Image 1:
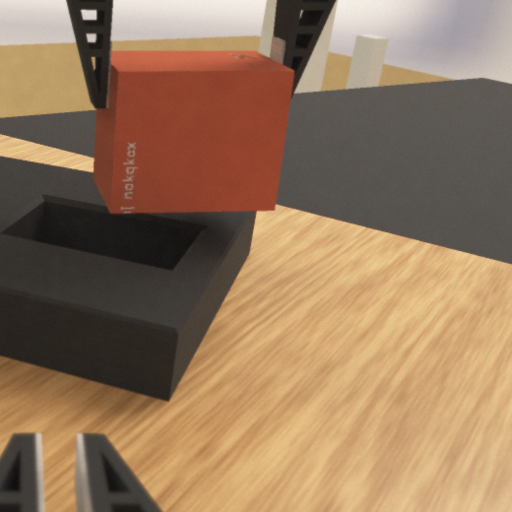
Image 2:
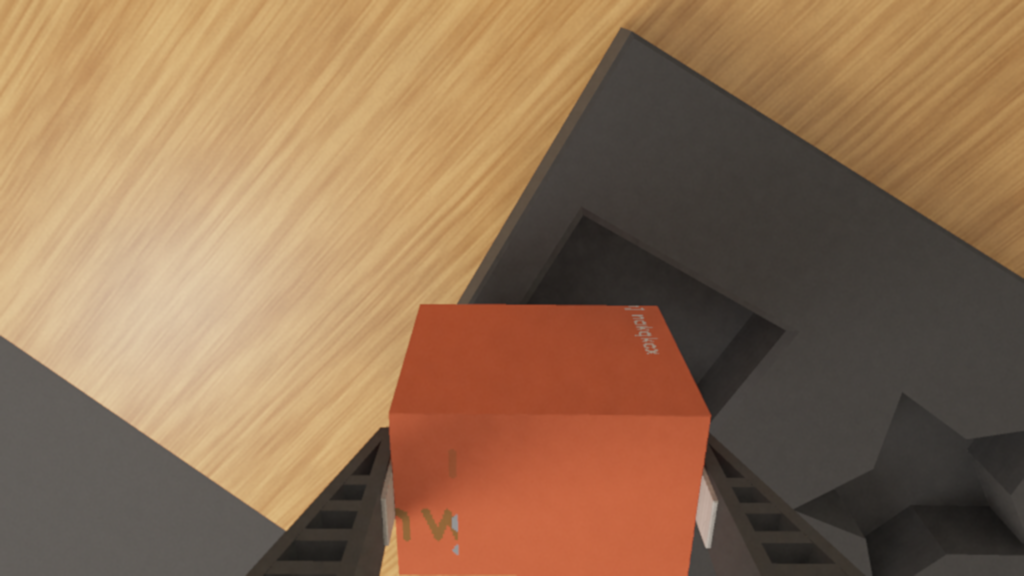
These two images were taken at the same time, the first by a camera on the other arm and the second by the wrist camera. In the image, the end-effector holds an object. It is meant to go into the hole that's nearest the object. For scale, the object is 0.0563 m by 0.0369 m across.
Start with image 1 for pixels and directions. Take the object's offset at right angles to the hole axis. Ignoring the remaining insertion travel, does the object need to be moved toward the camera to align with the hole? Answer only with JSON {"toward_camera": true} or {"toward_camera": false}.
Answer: {"toward_camera": true}
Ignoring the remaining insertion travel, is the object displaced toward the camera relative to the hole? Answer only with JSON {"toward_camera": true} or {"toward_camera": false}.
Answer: {"toward_camera": false}
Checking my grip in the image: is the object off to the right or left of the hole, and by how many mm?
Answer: Right, 25.9 mm
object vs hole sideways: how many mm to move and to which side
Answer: 25.9 mm, left
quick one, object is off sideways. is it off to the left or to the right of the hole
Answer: to the right
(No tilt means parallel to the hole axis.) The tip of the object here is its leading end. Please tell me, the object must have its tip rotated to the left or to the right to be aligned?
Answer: To the left.
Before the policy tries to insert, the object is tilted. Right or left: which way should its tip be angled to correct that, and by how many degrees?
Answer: Left, 2.1 degrees
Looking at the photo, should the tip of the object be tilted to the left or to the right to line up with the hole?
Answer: To the left.
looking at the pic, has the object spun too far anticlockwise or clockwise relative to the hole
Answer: anticlockwise
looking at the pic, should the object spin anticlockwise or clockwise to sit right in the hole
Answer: clockwise
